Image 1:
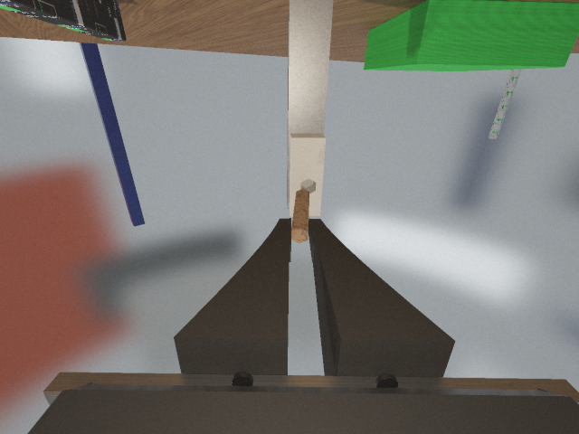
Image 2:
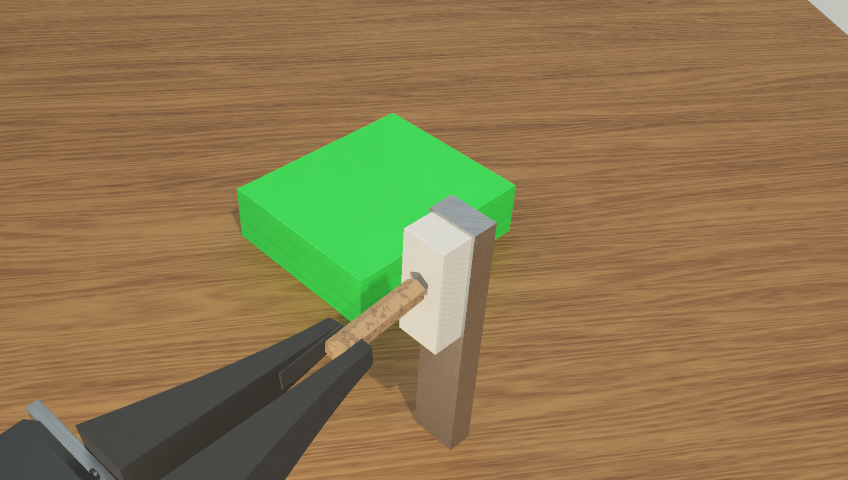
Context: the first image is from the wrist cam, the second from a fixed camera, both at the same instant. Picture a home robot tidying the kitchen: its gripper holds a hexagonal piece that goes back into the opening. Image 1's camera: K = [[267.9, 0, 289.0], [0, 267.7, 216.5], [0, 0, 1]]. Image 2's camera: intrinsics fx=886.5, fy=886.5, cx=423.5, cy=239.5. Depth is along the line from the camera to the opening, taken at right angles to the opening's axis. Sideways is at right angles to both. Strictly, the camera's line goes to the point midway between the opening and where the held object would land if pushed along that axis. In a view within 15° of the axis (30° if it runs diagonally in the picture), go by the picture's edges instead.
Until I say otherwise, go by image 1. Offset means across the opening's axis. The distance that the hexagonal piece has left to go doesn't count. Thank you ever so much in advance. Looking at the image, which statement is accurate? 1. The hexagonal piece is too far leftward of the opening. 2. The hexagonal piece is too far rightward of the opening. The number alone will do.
1
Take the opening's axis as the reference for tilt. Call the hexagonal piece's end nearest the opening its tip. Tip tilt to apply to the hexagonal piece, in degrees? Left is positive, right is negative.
+8°
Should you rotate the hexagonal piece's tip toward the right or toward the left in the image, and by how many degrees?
Toward the left, 8°
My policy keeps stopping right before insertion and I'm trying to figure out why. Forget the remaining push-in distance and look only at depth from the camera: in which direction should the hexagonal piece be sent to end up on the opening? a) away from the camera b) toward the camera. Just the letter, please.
b
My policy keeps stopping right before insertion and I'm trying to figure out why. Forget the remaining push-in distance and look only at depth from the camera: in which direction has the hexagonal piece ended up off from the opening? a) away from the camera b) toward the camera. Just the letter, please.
a
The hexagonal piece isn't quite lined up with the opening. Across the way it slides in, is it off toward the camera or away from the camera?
away
